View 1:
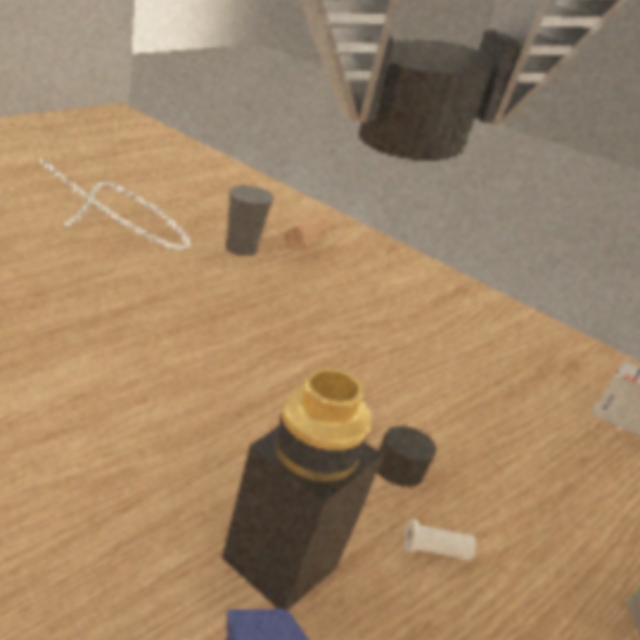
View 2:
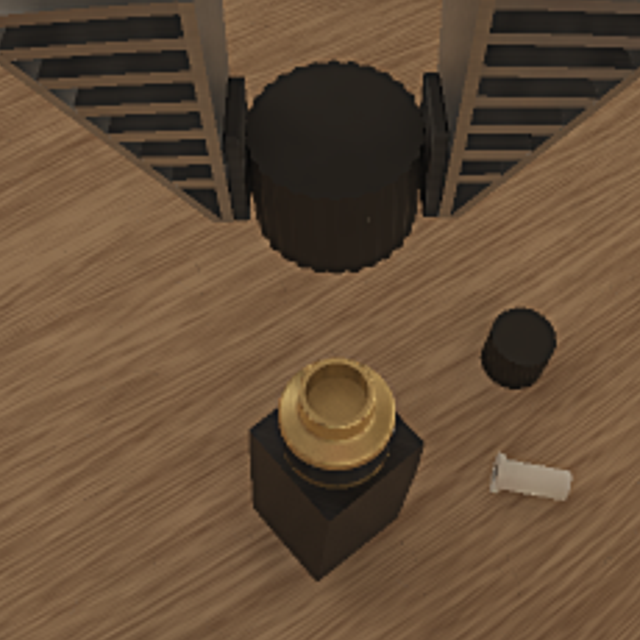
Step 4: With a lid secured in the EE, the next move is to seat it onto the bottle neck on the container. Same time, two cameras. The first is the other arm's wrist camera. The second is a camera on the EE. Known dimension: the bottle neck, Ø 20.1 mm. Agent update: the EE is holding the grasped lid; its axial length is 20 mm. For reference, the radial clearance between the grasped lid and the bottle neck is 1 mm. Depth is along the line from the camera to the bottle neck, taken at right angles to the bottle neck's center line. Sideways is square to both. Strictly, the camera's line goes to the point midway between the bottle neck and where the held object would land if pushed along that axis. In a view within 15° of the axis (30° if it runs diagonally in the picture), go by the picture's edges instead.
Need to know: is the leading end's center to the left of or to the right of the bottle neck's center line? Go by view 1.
Right

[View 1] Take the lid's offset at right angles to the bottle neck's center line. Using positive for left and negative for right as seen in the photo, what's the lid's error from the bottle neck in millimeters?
-1.7 mm
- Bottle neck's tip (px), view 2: (337, 391)
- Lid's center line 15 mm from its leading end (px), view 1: (427, 79)
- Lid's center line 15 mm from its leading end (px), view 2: (335, 148)
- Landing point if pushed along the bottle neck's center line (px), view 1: (336, 396)
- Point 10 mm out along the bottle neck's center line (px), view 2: (337, 375)
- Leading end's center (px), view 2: (336, 204)
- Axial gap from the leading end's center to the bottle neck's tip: 89.8 mm
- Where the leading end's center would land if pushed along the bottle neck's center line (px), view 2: (335, 412)

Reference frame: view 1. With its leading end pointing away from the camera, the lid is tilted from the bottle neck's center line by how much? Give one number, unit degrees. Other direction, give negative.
+1
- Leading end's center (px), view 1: (410, 139)
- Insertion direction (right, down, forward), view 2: [0.03, 0.51, 0.86]

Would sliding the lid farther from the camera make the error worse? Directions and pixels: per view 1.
No

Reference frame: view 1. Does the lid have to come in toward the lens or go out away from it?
out
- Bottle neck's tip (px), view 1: (334, 385)
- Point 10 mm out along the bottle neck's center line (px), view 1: (340, 363)

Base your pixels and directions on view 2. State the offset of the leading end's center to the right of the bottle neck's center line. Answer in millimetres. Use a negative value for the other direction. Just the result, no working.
-0.5
